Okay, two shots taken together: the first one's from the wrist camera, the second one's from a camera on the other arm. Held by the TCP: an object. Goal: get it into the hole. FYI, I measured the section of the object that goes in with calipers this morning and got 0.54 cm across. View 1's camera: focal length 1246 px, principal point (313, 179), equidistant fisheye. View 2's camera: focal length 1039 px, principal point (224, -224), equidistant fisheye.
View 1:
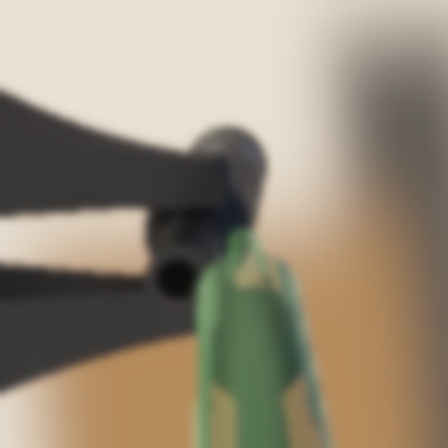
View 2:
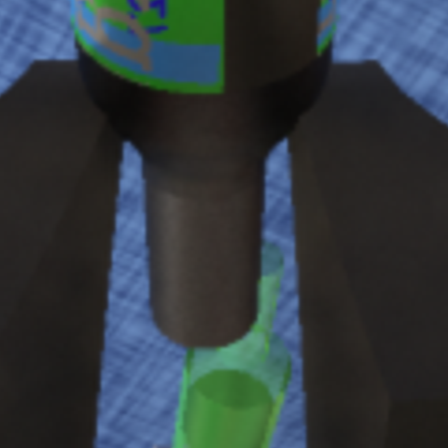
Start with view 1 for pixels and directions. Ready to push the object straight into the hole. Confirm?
Not yet. Swing the object's tail end 5 degrees left and 5 degrees up in the image, pivoting on its leading end. Move the object 0.9 cm left and 0.6 cm down in the image. Then push it straight in.
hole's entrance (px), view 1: (177, 278)
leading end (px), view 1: (245, 244)
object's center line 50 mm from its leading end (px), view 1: (260, 410)
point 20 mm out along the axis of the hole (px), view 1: (159, 321)
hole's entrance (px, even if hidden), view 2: (204, 307)
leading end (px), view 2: (261, 257)
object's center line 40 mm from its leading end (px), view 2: (221, 439)
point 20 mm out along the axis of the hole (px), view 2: (205, 425)
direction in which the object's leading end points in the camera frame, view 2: [0.09, -0.88, -0.46]
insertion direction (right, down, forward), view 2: [0.01, -0.92, -0.39]
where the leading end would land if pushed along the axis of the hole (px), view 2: (262, 226)
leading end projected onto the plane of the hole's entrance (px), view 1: (247, 237)
